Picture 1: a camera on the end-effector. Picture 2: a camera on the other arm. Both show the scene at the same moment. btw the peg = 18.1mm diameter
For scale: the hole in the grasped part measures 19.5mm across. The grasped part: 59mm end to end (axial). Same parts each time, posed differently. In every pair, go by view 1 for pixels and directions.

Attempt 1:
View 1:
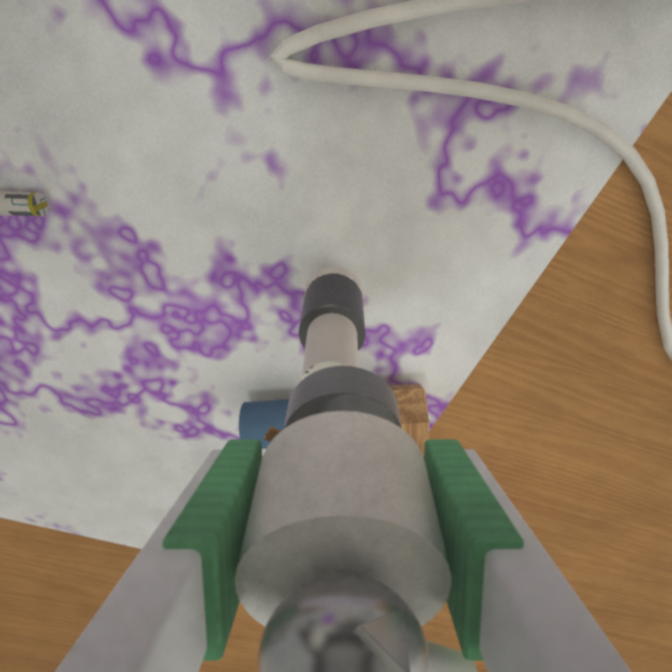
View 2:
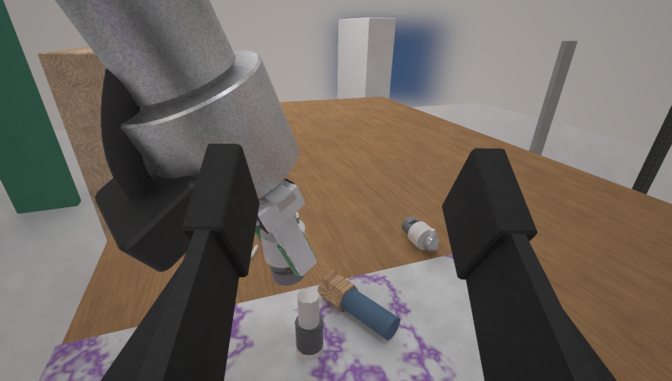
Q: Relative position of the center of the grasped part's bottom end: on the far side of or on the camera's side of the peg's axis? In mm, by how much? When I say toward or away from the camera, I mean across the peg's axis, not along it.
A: 14.9 mm to the camera's side

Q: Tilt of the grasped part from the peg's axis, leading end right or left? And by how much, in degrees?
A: 0°

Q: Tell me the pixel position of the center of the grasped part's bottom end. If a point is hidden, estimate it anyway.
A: (342, 411)

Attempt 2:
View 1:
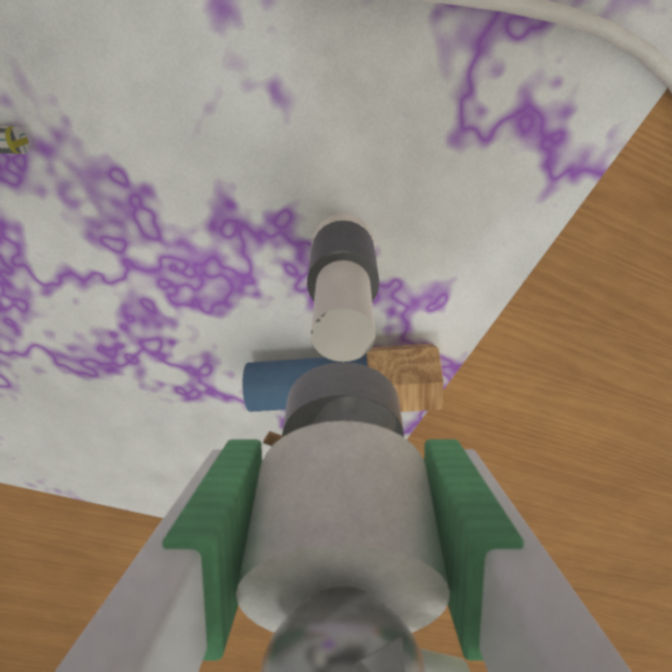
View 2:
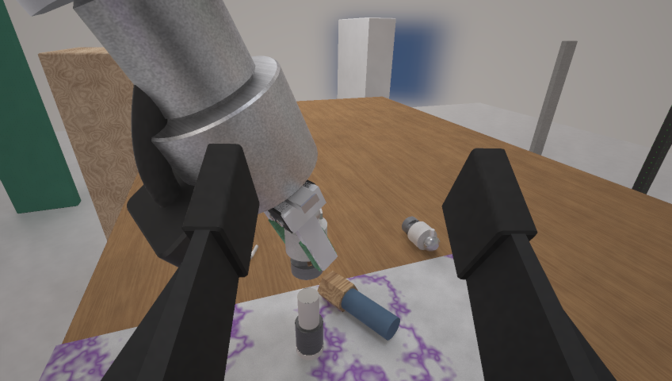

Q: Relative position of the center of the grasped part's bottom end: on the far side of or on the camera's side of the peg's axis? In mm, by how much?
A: 0.0 mm

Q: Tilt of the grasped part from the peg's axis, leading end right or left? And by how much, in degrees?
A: 0°

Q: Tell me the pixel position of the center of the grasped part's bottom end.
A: (343, 405)

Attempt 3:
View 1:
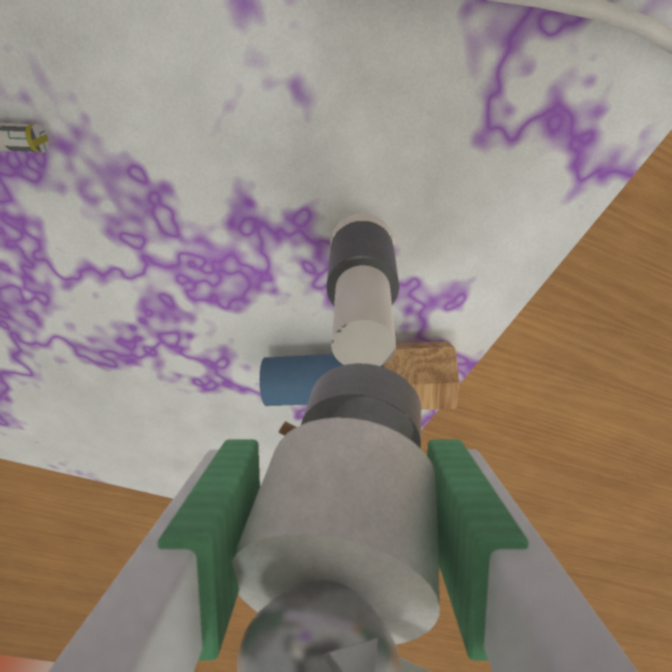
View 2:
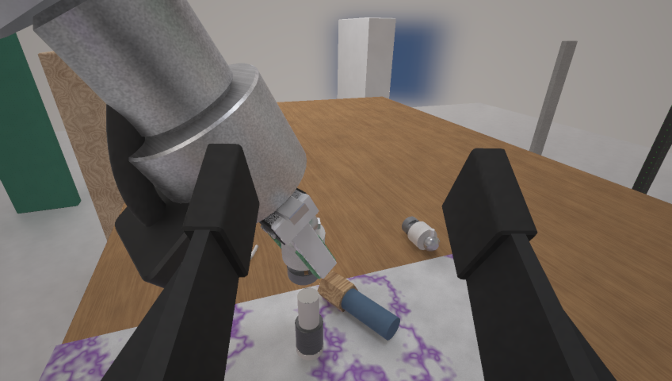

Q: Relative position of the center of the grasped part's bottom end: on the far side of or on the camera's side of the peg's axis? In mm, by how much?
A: 3.5 mm to the camera's side

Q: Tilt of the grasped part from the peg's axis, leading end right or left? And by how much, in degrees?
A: 8° right

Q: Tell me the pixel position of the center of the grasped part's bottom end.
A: (365, 407)

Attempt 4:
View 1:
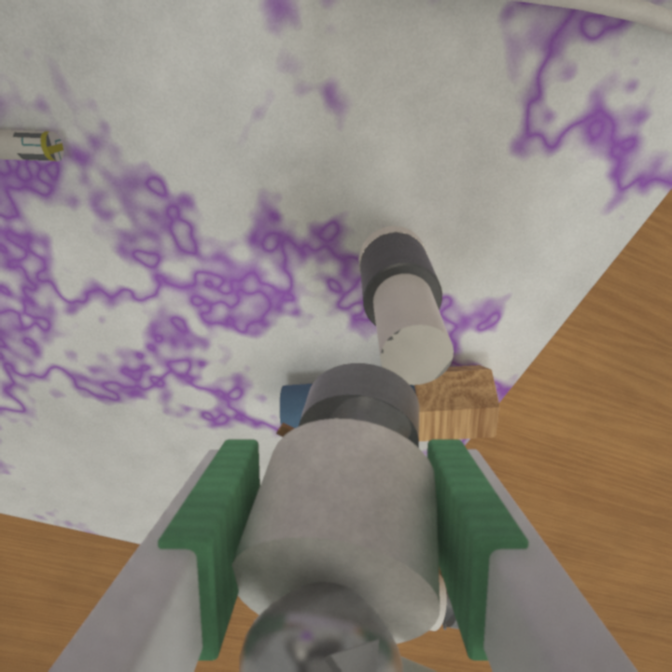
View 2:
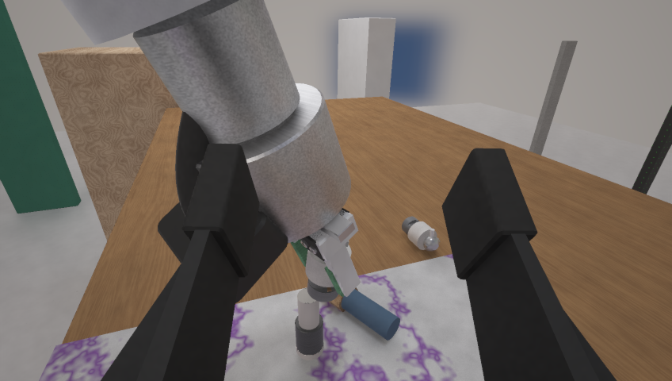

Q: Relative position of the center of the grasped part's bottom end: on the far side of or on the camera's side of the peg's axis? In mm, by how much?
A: 2.0 mm to the far side

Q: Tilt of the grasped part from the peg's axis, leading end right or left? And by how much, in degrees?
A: 9° right

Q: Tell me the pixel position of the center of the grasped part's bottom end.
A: (362, 406)

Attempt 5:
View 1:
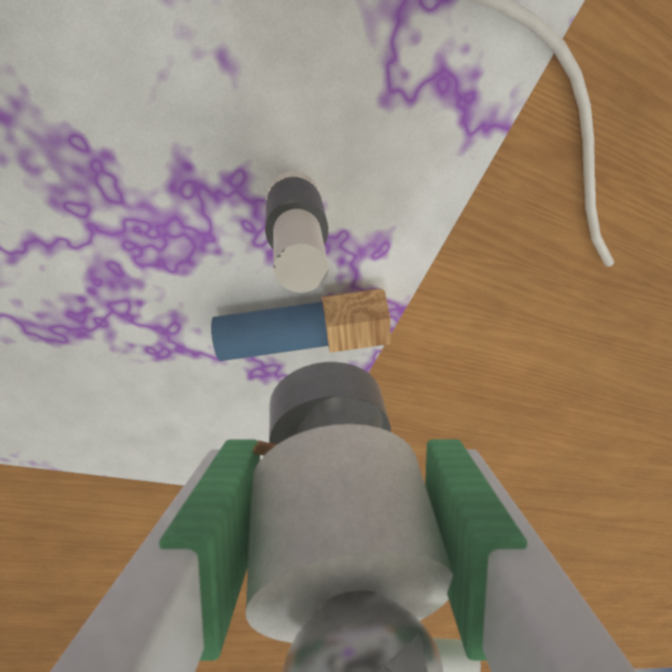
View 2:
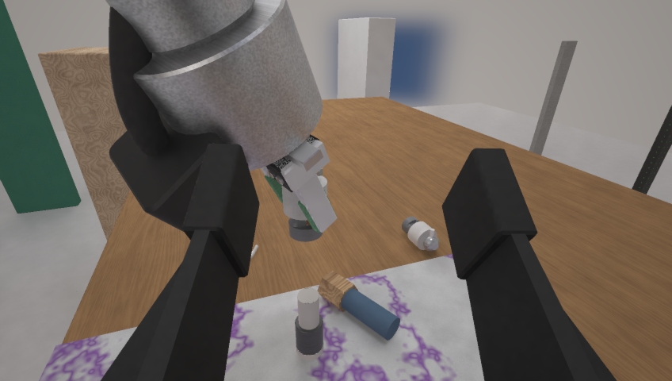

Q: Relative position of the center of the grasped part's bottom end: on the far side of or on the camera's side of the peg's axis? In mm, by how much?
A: 2.0 mm to the far side

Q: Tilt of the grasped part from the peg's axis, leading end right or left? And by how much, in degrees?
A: 0°

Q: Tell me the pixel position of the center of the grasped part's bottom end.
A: (326, 403)

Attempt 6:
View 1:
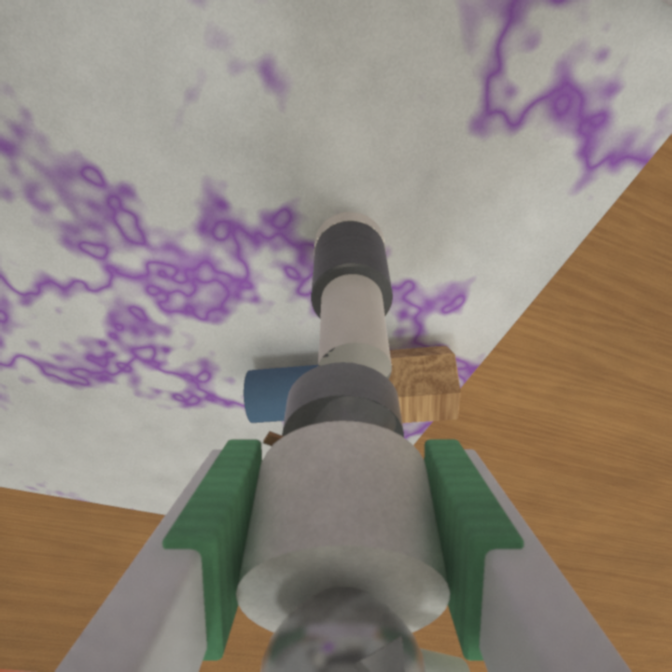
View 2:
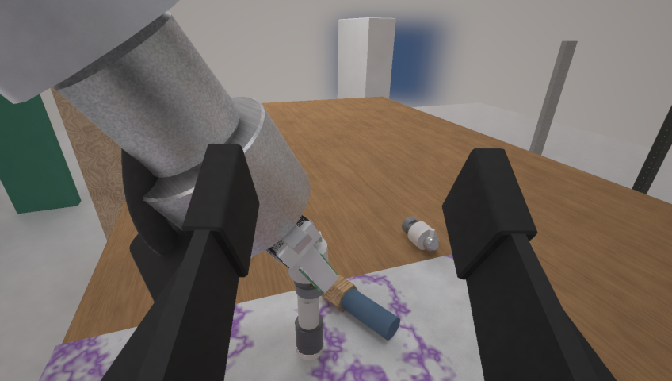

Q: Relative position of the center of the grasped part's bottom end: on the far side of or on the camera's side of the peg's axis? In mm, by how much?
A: 0.7 mm to the far side

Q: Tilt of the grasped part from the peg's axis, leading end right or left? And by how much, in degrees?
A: 0°

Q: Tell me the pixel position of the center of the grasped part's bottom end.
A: (343, 405)
